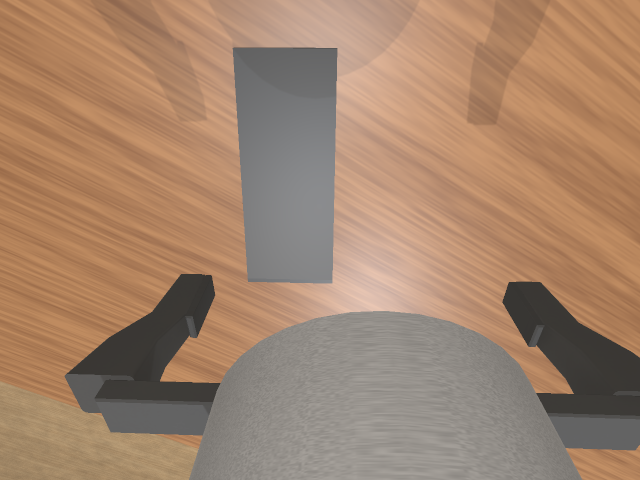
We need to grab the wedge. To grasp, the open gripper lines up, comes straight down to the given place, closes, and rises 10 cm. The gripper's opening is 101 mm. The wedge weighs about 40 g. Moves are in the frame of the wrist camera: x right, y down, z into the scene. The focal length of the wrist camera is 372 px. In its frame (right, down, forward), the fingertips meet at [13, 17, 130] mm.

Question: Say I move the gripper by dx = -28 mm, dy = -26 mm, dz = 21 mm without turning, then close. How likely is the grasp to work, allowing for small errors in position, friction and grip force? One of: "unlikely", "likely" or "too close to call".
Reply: unlikely

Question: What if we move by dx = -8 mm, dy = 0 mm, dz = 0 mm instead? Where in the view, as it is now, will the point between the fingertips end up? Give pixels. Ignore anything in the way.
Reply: [334, 288]

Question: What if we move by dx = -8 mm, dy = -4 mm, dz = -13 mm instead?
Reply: [337, 280]

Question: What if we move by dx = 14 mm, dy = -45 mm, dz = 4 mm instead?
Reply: [396, 161]

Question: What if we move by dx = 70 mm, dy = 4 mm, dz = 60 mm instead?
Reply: [483, 280]

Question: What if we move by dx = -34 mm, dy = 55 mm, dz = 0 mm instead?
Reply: [259, 446]

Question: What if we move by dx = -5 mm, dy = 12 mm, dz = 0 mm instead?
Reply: [342, 323]

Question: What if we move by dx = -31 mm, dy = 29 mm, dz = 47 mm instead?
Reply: [282, 335]
